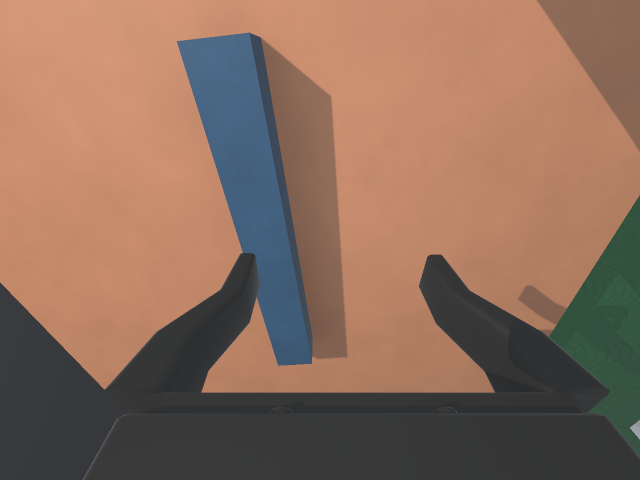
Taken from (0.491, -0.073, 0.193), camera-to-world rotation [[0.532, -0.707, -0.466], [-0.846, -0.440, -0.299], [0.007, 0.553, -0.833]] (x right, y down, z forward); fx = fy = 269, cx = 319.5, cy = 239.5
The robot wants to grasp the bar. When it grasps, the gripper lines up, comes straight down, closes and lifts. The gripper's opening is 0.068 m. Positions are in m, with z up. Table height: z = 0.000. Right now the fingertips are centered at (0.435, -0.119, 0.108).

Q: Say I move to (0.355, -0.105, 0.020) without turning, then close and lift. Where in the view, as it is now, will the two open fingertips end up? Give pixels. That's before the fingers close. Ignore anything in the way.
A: (220, 258) and (304, 258)

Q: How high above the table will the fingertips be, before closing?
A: 0.020 m

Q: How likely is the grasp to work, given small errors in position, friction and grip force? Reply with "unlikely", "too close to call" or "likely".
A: likely

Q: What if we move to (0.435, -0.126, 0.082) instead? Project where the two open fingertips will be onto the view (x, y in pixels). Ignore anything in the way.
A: (281, 242) and (416, 243)

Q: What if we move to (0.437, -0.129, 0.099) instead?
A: (284, 264) and (435, 265)
